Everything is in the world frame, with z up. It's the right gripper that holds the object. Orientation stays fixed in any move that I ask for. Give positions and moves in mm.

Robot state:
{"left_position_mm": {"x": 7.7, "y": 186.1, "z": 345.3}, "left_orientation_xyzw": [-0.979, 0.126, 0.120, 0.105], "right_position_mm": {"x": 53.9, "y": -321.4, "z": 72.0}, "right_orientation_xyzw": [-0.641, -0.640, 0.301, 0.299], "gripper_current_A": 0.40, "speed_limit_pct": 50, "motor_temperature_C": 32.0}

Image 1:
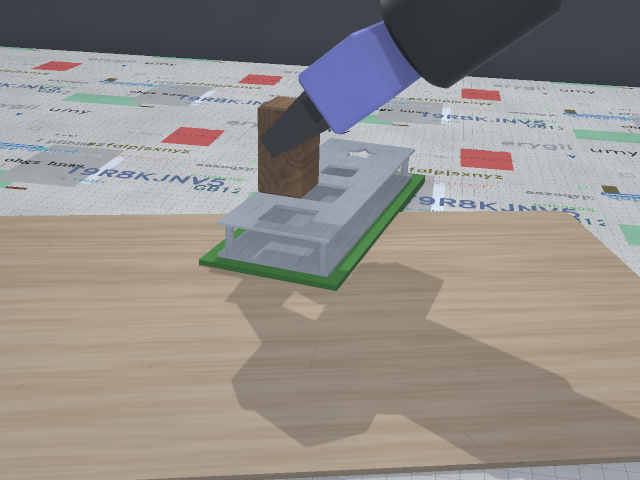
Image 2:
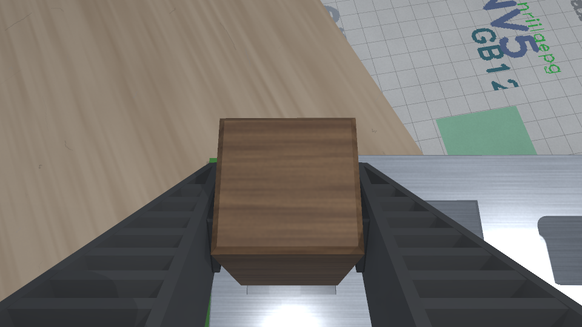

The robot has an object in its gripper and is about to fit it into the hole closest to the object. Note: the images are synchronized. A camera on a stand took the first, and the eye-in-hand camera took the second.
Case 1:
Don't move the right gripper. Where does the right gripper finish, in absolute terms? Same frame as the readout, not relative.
{"x": 53.9, "y": -321.4, "z": 72.0}
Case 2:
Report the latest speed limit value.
50%
